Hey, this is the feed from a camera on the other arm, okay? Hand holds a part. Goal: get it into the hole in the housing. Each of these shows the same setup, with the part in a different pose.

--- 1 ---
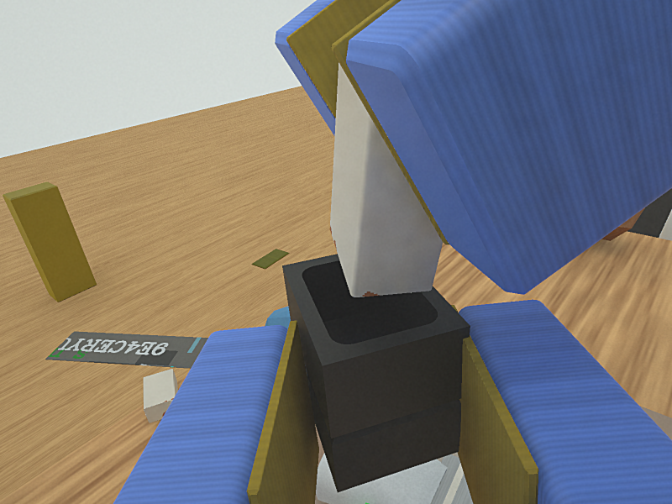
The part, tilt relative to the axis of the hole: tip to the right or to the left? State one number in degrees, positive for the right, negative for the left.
-8

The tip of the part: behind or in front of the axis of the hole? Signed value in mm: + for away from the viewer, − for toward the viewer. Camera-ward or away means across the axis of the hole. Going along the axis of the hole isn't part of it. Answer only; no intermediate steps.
2.3

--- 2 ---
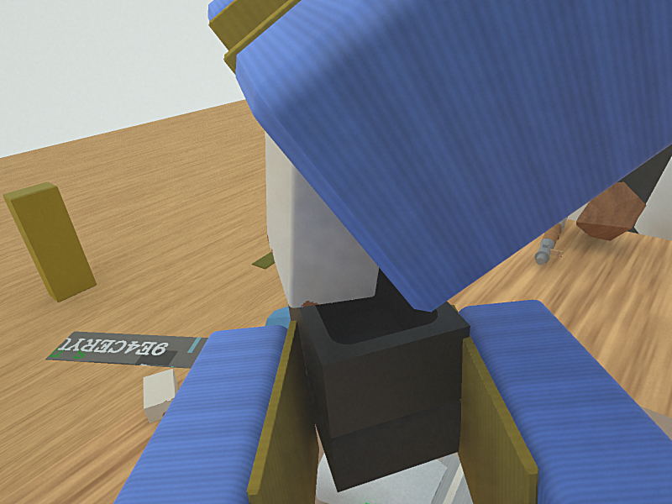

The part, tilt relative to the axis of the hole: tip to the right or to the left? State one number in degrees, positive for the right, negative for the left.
-8

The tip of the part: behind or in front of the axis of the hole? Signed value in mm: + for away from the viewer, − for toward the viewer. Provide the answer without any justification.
-0.9

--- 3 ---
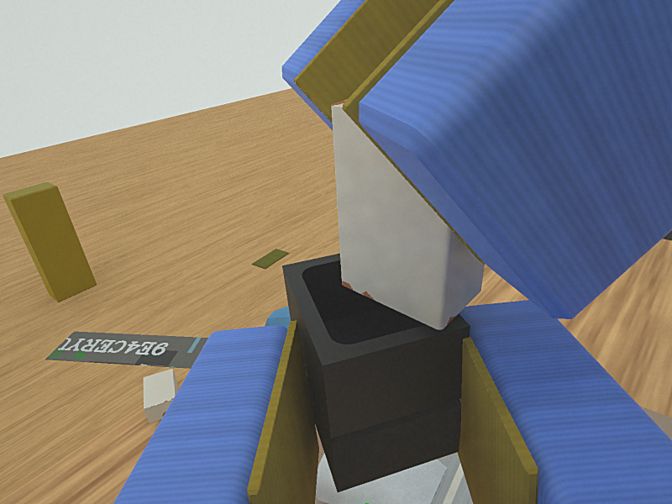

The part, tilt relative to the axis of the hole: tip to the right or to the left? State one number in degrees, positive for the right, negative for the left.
-1

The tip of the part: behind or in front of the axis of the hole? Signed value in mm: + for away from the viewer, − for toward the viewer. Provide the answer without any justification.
-0.4

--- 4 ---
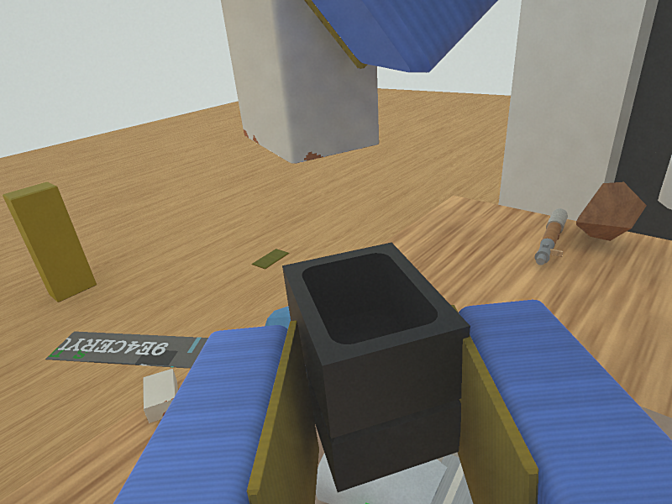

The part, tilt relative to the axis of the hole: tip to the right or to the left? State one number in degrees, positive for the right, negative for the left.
0

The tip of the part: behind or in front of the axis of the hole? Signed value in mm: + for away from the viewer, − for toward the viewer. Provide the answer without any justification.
1.4

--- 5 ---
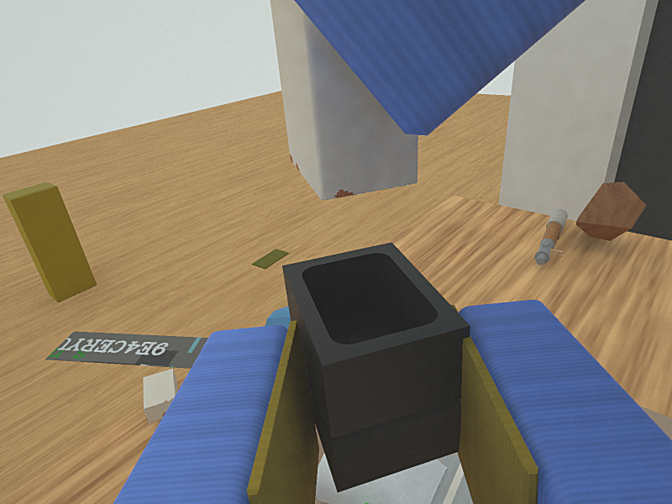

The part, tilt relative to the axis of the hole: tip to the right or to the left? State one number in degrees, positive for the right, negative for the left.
0

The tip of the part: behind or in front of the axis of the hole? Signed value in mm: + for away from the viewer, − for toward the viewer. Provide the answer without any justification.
-1.2

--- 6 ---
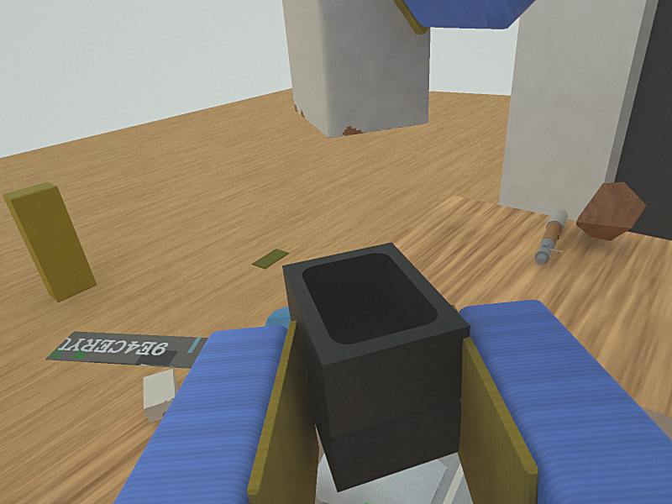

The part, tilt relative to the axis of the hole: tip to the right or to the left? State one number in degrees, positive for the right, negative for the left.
0

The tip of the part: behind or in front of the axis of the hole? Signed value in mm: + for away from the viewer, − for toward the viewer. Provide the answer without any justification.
0.0

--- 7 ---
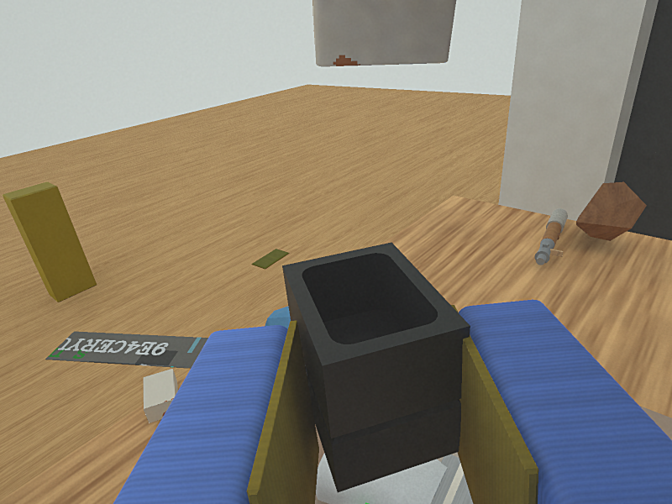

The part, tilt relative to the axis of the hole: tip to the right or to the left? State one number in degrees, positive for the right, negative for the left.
-4

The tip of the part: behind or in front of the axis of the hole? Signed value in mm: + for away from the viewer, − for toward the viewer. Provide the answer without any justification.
-5.3

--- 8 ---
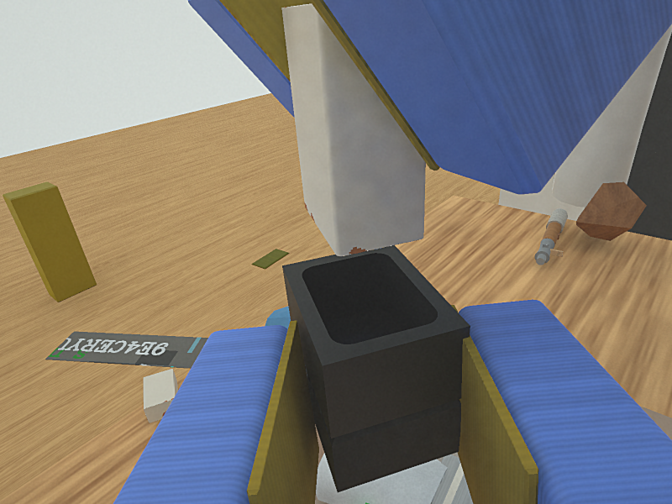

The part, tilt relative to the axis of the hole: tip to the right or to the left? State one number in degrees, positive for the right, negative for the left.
0

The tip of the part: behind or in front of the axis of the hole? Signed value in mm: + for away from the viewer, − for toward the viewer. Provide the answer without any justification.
-0.1
